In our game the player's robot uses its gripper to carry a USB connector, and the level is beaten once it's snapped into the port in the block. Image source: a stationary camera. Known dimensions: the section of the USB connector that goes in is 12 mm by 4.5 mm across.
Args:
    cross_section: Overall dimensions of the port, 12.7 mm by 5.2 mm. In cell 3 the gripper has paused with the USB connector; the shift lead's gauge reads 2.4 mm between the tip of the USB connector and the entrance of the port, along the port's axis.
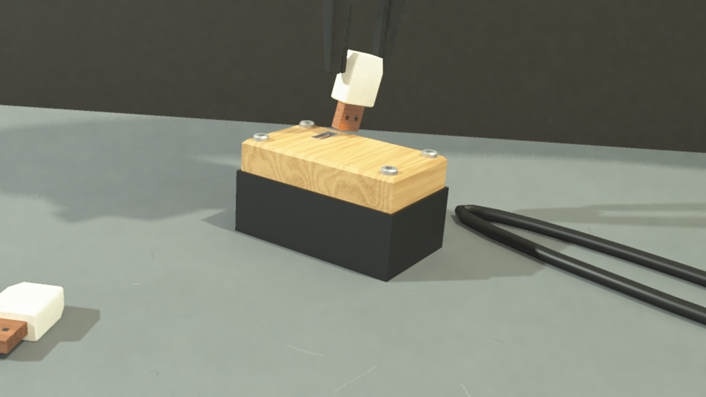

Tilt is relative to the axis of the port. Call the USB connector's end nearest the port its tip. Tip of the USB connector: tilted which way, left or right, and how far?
11.7° to the left

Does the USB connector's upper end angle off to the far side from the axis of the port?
Yes

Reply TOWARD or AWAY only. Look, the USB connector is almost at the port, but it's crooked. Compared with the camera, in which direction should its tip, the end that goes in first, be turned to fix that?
AWAY

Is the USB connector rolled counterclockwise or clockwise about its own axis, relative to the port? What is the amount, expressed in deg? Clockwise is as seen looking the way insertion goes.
Clockwise, 14.3 deg

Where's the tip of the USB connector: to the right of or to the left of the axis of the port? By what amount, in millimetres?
Right, 8.1 mm

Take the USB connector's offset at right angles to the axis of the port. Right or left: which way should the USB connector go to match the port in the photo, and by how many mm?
Left, 8.1 mm

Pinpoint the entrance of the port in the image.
(325, 135)

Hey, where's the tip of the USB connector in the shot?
(344, 129)

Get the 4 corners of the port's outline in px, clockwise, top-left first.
(311, 137), (328, 131), (338, 134), (321, 139)

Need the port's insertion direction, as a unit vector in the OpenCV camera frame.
[-0.07, 0.94, 0.33]

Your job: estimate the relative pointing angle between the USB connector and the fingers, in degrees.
17.0 deg

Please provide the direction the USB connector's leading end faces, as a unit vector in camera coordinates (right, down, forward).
[-0.27, 0.93, 0.24]

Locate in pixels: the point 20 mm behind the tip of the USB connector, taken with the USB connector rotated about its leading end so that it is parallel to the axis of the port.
(347, 83)

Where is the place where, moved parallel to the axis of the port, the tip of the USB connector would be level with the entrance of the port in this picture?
(344, 135)
